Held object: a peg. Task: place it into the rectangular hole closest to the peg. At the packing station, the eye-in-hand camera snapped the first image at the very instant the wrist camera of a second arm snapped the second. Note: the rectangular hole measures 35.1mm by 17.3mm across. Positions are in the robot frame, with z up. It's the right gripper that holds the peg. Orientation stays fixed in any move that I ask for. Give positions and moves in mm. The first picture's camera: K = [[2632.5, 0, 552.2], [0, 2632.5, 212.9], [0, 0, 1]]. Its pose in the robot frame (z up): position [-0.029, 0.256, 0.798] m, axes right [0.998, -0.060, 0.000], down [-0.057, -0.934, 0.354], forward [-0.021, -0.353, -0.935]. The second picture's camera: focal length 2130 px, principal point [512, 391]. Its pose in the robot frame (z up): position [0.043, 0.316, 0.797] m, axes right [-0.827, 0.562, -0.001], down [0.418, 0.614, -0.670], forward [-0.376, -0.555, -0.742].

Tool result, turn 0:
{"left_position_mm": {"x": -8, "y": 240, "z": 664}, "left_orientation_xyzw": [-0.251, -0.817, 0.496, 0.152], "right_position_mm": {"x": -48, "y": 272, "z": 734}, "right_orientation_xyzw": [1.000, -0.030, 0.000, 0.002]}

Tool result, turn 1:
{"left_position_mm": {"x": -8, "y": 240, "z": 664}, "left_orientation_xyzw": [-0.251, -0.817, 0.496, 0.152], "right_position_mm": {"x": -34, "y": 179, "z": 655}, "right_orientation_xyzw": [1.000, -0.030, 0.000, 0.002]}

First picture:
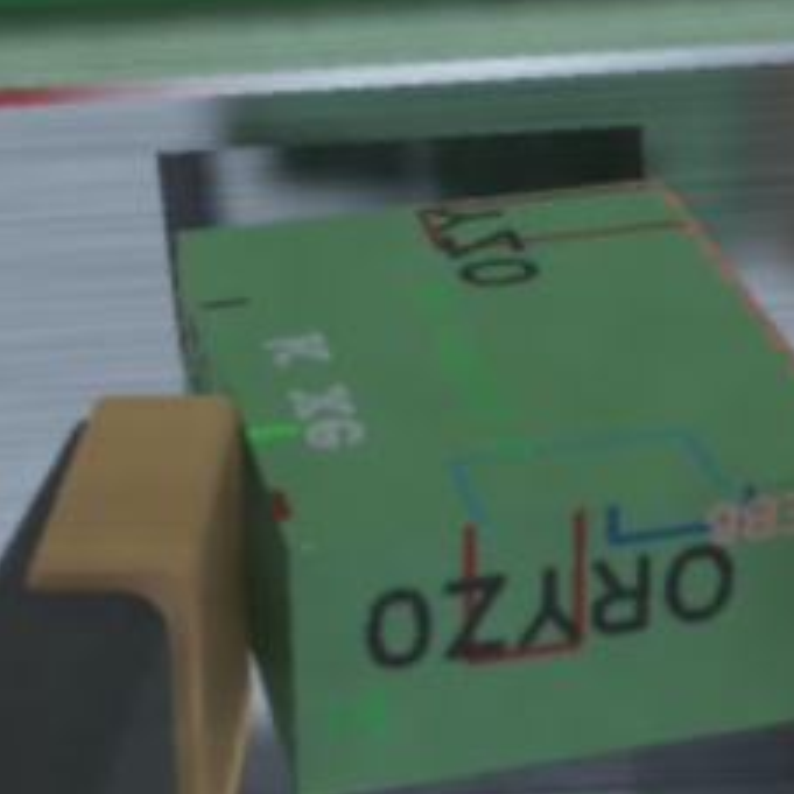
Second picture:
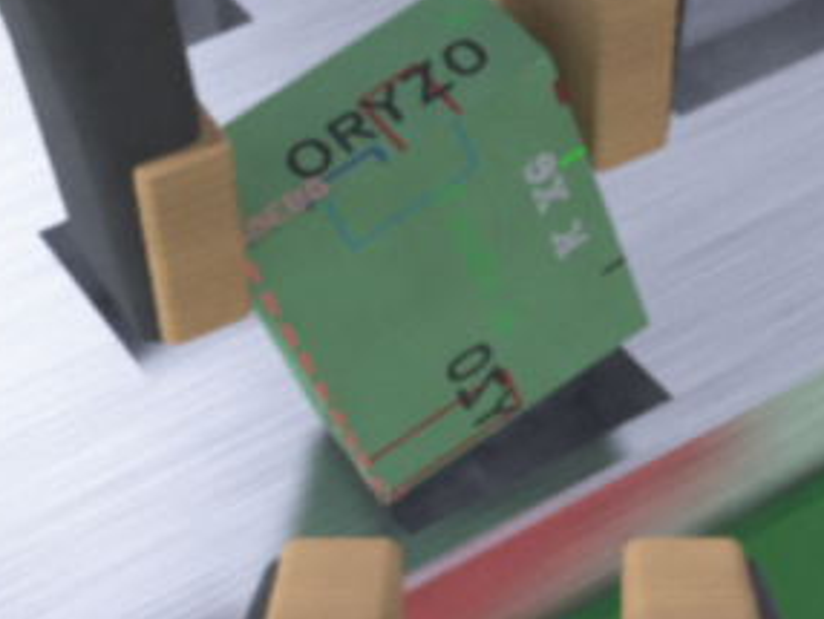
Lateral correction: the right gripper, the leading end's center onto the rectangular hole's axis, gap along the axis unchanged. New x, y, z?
{"x": -35, "y": 181, "z": 655}

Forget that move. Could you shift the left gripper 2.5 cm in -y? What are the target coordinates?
{"x": -8, "y": 215, "z": 664}
